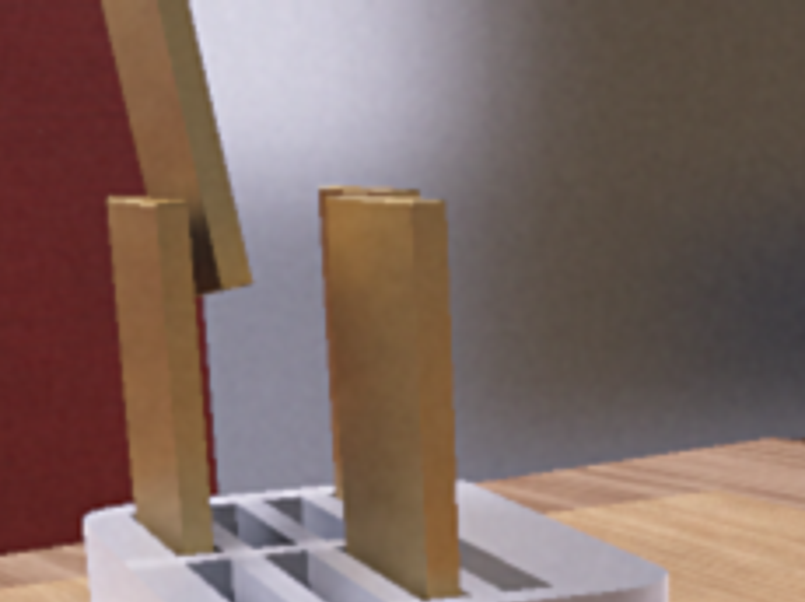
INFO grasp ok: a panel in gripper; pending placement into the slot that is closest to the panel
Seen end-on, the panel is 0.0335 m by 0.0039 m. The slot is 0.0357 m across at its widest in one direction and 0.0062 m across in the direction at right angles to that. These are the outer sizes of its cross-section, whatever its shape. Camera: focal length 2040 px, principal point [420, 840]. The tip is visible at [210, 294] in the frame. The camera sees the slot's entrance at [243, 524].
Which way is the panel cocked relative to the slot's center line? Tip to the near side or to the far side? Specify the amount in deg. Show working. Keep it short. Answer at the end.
If it were straight, the panel would be seen about 86° from end-on
It's seen about 90° from end-on
Its top leans 90 - 86 = 4° to the far side, so its tip points to the near side
Final answer: Near side, 4°
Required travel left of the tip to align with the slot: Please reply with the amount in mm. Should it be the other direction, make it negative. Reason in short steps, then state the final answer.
Tip at [210, 294], slot at [243, 524]
Gap along the axis ≈ 30.7 mm
Pushed straight in, it lands at [228, 527]
Its miss has a component of 15.6 px left
Scale that way ≈ 7.37 px/mm
Offset = 15.6 / 7.37 = 2.1 mm
Final answer: -2.1
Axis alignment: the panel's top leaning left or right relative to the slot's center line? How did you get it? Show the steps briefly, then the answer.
Tip at [210, 294]
30 mm back along its center line: [155, 54]
If it were straight, that would be at [192, 48]
The difference has a component of 37.5 px left
At about 7.96 px/mm, that's 37.5 / 7.96 = 4.7 mm
Its top leans asin(4.7 / 30) = 9° that way, so its tip points right
Final answer: Left
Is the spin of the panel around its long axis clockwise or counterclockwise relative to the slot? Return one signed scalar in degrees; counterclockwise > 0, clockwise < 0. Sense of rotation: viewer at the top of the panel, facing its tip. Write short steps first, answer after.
Across its tip, its midline runs from [196, 297] to [225, 291]
Matched to the slot, that would run from [196, 297] to [225, 291]
So it's rolled about 0°
Final answer: 0
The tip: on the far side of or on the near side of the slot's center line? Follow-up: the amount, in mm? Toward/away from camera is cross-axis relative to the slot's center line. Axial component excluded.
Unclear from this view: somewhere between 4.0 mm to the near side and 7.0 mm to the far side. A closer look or another angle would help.
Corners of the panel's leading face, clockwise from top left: [172, 302], [223, 291], [253, 284], [200, 296]
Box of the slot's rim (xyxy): [193, 502, 299, 549]
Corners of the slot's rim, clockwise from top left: [193, 506], [235, 502], [299, 544], [252, 549]
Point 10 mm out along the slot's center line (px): [238, 450]
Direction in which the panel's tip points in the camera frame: [0.21, 0.94, 0.27]
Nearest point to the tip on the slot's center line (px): [226, 292]
